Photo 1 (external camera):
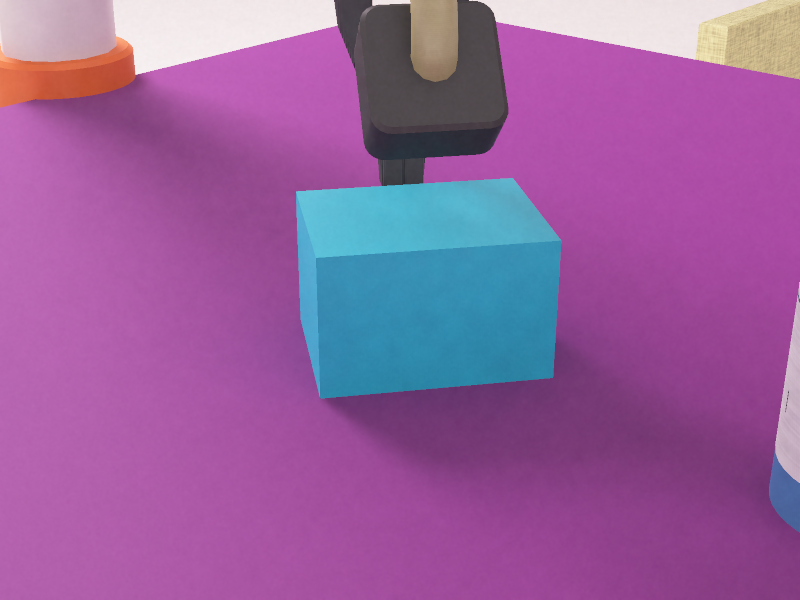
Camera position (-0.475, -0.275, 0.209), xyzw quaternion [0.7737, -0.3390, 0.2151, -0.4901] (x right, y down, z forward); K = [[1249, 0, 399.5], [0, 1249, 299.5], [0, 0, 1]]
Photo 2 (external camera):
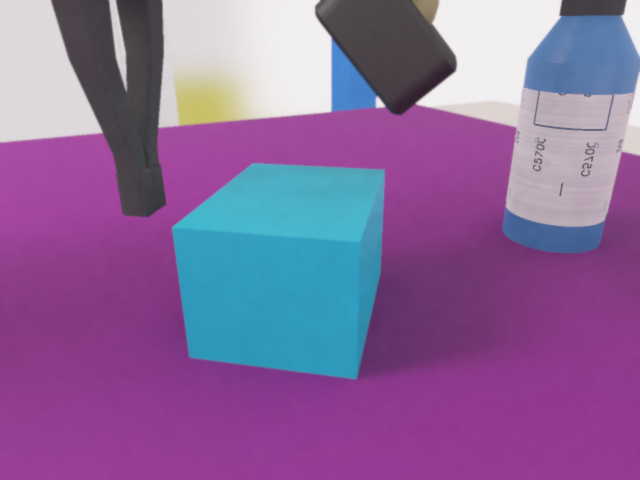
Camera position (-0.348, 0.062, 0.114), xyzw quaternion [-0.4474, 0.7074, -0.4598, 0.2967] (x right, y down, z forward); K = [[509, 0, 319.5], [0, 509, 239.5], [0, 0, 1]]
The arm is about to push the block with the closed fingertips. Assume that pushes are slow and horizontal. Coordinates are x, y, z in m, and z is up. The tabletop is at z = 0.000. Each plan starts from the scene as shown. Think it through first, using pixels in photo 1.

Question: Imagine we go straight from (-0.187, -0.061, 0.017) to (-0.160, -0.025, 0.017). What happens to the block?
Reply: Center of mass: (421, 282)
Path: (516, 366) to (483, 307)
Looking along the push, its line passes 0.022 m right of the center of mass.
Pushing on the right turns it counterclockwise.
Answer: It slides, and turns counterclockwise by about 20° (seen from above).

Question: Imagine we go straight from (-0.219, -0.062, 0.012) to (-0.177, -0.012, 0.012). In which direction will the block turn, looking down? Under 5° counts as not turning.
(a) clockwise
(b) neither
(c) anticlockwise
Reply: Center of mass: (421, 282)
Path: (455, 417) to (425, 324)
Looking along the push, its line passes 0.001 m right of the center of mass.
That leaves almost no lever to turn it.
Answer: b

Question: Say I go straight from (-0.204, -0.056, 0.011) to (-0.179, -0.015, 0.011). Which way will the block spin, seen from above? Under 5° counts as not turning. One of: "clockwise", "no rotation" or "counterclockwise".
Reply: Center of mass: (421, 282)
Path: (469, 396) to (428, 331)
The line of the push goes through the center of mass.
That leaves almost no lever to turn it.
Answer: no rotation

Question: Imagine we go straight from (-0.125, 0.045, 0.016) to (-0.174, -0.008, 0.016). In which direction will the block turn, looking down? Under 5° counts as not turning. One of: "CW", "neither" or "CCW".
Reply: Center of mass: (421, 282)
Path: (405, 231) to (420, 307)
The line of the push goes through the center of mass.
That leaves almost no lever to turn it.
Answer: neither
